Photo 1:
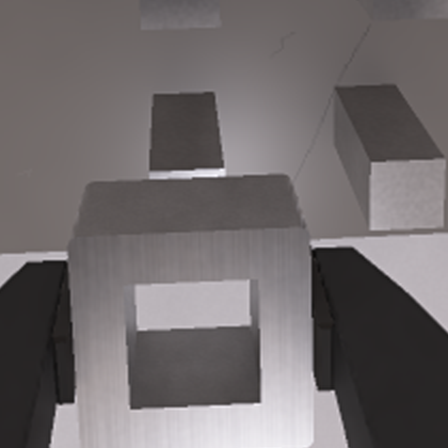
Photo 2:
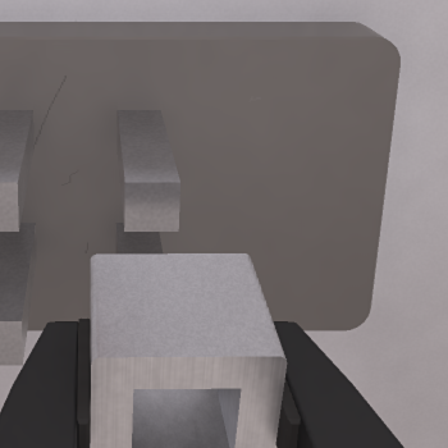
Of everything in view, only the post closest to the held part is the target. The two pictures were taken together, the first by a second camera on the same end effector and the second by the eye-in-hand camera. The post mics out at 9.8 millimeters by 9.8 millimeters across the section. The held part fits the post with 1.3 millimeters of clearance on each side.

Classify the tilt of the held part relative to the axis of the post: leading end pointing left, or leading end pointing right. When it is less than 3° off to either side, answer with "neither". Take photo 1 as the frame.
neither
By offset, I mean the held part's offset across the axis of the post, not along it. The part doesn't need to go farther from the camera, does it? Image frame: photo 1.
Yes, it does.
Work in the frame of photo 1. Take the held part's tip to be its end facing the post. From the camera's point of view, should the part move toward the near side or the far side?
Toward the far side.
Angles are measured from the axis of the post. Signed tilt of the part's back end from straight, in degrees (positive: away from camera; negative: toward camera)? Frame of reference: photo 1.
-6°
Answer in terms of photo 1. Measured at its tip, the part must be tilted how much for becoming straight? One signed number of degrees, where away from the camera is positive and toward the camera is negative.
-6°
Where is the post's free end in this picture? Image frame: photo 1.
(188, 205)
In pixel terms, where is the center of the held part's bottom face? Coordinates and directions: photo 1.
(191, 274)
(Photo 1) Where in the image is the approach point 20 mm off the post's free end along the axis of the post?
(191, 283)
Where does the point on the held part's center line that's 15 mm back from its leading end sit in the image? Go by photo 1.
(193, 340)
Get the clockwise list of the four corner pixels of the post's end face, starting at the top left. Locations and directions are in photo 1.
(148, 172), (224, 168), (226, 237), (152, 241)
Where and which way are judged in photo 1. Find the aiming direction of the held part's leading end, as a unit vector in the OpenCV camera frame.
[-0.03, -0.18, 0.98]
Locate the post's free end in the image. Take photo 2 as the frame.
(152, 207)
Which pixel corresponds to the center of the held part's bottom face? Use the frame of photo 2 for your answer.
(167, 314)
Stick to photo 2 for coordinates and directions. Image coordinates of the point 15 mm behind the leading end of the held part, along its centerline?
(183, 419)
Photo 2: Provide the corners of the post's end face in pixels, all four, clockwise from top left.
(125, 182), (180, 182), (178, 231), (124, 231)
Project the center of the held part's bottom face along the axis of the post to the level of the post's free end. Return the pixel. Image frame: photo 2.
(151, 219)
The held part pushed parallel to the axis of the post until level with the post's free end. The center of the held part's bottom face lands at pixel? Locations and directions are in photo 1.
(188, 187)
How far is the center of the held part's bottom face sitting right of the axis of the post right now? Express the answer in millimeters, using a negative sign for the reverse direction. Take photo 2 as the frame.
-0.5
